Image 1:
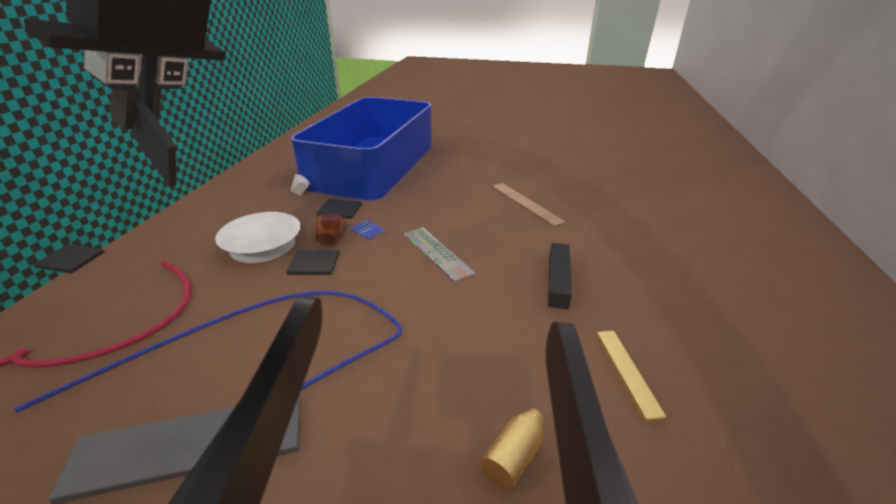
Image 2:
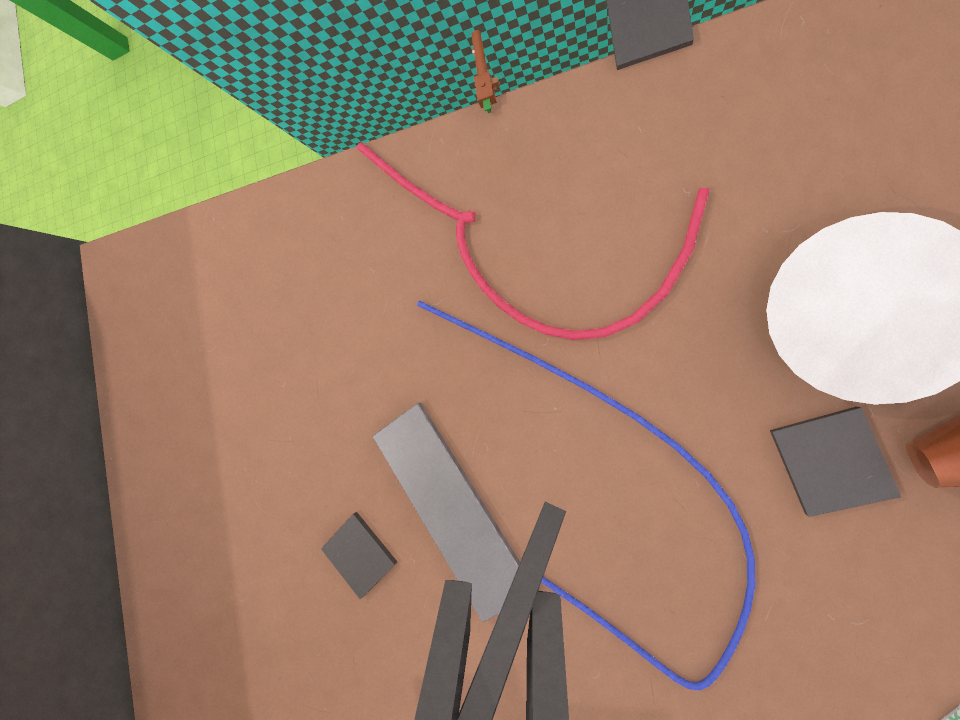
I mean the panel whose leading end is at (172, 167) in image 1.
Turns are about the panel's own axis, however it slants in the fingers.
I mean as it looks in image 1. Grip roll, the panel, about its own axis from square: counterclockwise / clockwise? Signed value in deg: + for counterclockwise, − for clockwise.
19
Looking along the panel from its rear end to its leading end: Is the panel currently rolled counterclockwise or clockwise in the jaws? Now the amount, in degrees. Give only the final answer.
clockwise, 19°
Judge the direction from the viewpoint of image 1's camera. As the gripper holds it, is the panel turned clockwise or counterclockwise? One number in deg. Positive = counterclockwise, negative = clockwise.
19
